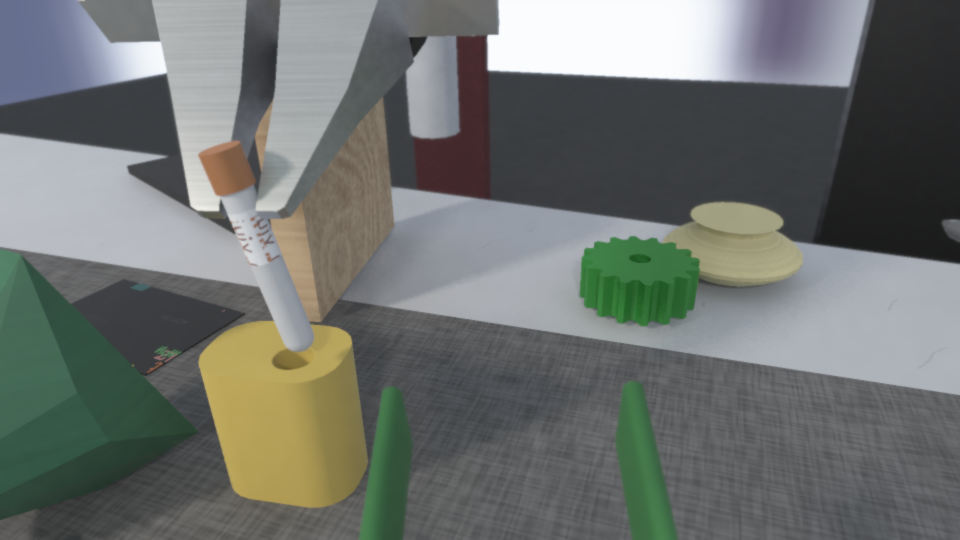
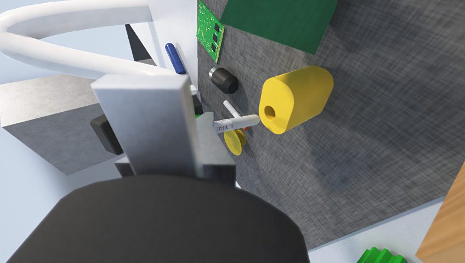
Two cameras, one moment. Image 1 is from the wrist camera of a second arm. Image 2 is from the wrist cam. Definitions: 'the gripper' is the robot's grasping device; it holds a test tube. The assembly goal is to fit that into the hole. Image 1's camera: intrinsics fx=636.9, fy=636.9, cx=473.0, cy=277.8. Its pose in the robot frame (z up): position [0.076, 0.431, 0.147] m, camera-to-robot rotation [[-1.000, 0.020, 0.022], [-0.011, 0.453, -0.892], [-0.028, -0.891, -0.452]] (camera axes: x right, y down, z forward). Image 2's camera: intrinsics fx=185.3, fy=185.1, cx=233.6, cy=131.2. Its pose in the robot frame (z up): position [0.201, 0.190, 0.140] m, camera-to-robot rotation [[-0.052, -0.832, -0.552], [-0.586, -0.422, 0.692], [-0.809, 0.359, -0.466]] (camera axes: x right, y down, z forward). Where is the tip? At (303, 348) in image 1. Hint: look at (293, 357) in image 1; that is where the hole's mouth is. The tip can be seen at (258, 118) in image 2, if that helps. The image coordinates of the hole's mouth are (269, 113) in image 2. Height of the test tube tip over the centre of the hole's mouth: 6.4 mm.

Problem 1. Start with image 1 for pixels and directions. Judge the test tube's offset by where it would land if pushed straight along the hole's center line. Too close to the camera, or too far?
Too close.

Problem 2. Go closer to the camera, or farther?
Farther.

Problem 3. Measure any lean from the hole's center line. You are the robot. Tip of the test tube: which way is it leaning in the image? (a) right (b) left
a
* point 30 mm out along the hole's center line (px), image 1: (275, 262)
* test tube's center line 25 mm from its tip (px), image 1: (269, 269)
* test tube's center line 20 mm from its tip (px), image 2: (238, 122)
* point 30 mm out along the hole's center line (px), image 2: (238, 126)
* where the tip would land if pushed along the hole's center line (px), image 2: (264, 116)
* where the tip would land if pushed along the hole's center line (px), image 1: (306, 368)
